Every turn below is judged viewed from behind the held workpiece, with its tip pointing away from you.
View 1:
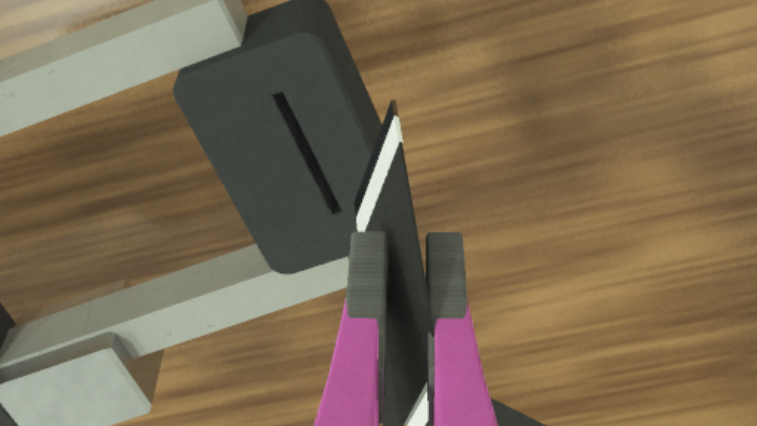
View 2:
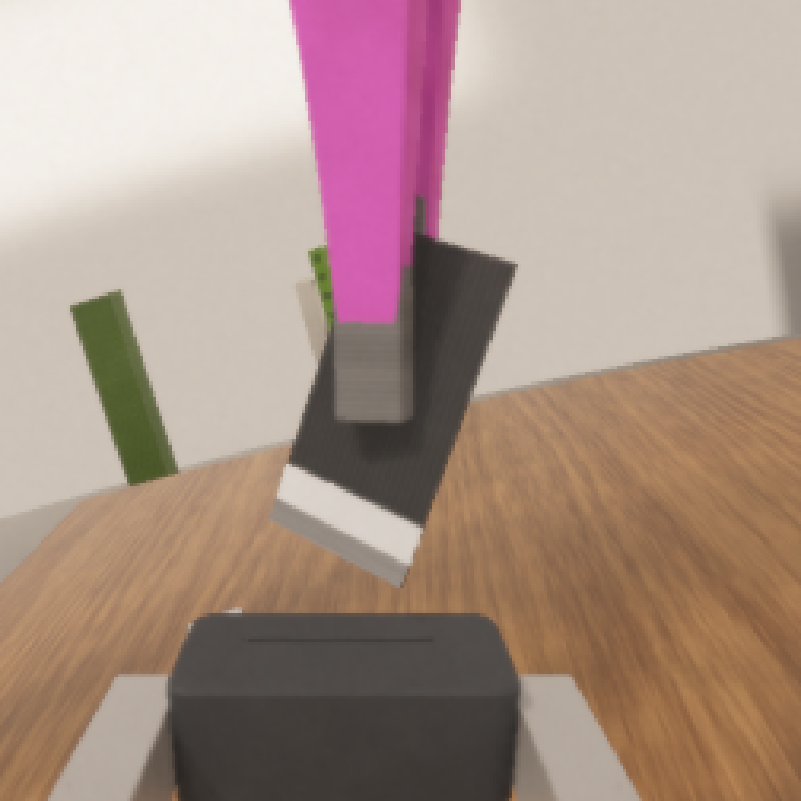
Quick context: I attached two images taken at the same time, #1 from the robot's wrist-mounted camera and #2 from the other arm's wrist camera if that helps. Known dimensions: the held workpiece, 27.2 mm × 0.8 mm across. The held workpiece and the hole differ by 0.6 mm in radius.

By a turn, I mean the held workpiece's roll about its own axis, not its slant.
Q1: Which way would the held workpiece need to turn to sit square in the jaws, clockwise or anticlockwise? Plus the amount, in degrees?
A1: Anticlockwise, 15.6 degrees
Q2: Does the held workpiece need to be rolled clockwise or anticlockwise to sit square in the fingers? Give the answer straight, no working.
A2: Anticlockwise
